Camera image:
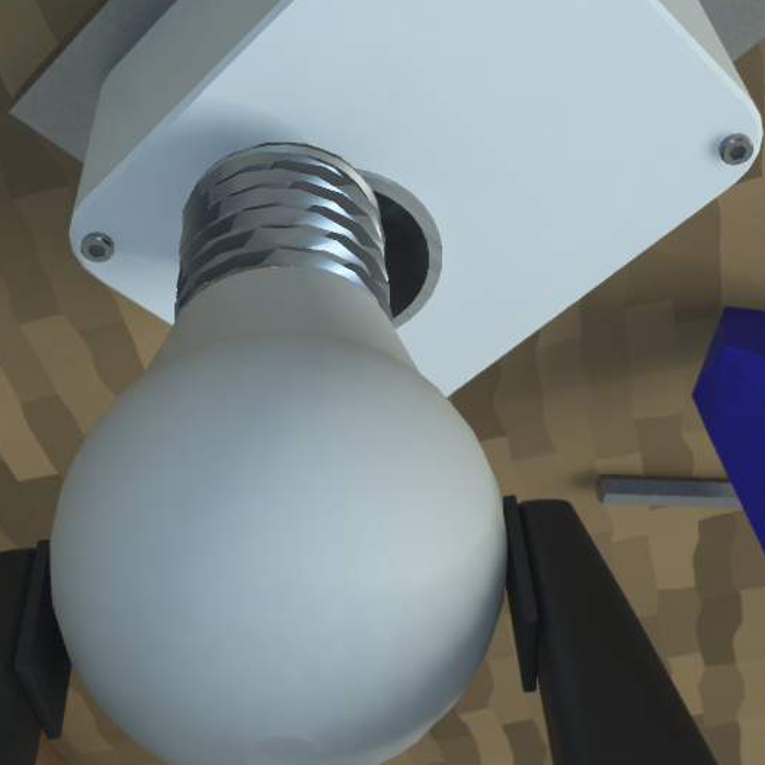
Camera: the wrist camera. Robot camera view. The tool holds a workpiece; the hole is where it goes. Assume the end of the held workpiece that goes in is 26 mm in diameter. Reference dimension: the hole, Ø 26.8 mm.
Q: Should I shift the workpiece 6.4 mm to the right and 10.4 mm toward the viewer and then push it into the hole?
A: No. That move goes the wrong way. Move the workpiece 6.4 mm to the right and 10.4 mm away from the viewer. Then slide it straight in.

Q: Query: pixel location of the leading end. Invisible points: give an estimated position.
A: (283, 220)

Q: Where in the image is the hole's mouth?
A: (332, 264)

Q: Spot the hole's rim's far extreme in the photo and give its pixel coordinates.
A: (332, 336)

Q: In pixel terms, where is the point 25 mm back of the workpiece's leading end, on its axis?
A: (283, 350)

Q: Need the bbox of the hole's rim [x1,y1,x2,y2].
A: [234, 183, 428, 336]

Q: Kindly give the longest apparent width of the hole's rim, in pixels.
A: 194

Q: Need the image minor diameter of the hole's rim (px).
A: 152

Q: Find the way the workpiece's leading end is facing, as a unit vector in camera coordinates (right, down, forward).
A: [-0.08, -0.66, 0.75]

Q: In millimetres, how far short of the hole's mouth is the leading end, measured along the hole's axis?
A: 3.9 mm

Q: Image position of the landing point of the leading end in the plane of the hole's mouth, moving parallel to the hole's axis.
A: (283, 202)

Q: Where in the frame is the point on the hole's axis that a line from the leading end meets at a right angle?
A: (333, 282)
